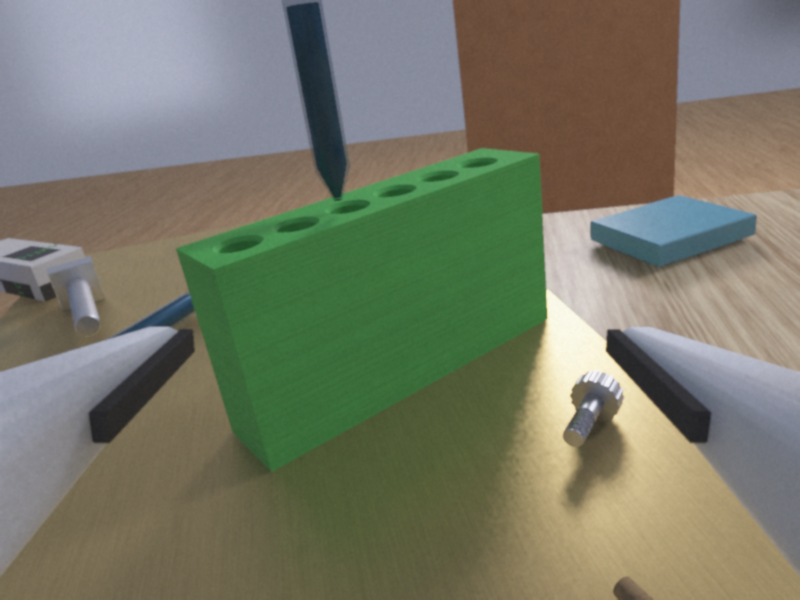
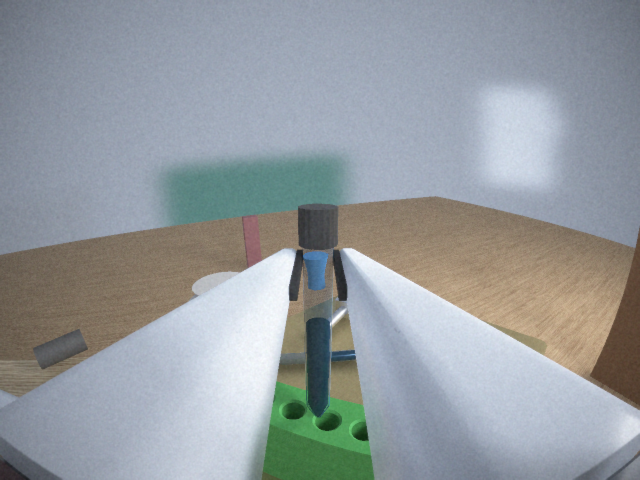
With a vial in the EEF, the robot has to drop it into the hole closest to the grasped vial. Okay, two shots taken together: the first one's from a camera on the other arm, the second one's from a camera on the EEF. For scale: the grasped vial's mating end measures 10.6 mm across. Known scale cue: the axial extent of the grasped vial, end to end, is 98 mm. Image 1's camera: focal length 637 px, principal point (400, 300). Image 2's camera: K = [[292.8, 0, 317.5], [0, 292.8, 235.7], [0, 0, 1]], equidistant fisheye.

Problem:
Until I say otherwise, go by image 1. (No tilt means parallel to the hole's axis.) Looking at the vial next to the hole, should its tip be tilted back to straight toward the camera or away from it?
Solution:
Its tip should be tilted back away from the camera.

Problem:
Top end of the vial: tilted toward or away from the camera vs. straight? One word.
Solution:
away

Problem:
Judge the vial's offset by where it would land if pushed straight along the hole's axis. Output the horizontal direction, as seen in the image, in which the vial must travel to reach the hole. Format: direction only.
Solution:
right

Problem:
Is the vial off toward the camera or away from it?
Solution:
toward
